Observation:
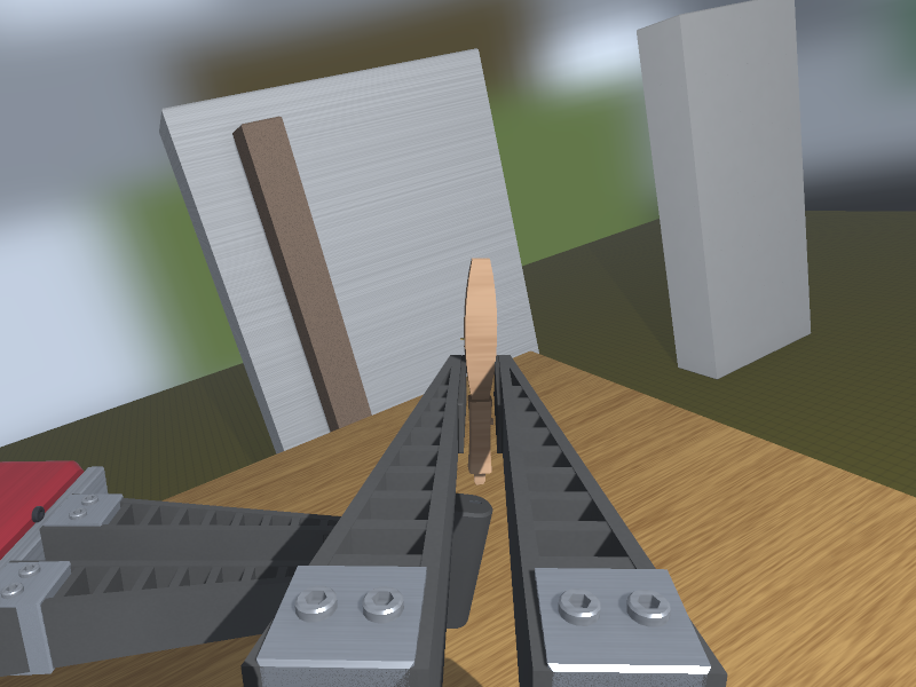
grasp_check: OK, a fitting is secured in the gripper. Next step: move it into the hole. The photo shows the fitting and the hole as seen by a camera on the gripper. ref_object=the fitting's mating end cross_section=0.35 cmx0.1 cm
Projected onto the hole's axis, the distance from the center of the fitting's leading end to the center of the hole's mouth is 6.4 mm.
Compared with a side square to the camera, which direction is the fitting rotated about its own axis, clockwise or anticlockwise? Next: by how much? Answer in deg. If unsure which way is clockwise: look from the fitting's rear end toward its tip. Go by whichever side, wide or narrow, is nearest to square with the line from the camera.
Hard to tell from this view: somewhere between 11° clockwise and 34° anticlockwise. I'd look again from closer, or from another side.
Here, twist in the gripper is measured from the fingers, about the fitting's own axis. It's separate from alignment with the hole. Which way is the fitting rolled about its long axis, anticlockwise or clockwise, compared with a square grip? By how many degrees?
Unclear from this view: somewhere between 6° clockwise and 40° anticlockwise. I'd look again from closer, or from another side.
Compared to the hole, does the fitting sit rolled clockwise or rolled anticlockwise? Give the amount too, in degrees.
Unclear from this view: somewhere between 10° clockwise and 36° anticlockwise. I'd look again from closer, or from another side.
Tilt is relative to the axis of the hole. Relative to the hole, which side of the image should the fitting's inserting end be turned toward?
Left
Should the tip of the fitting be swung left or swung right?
It should be swung left.
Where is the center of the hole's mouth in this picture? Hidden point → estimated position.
[475, 502]
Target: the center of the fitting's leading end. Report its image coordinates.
[479, 484]
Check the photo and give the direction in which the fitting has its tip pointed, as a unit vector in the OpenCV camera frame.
[0.01, 0.96, 0.28]
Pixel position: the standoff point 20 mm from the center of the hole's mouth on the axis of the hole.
[488, 444]
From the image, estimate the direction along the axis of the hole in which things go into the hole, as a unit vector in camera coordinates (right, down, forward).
[-0.18, 0.94, 0.29]
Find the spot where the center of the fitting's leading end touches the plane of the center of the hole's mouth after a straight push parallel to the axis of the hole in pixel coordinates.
[475, 502]
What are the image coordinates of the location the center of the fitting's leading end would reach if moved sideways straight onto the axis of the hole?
[479, 483]
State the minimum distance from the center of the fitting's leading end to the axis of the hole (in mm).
0.1
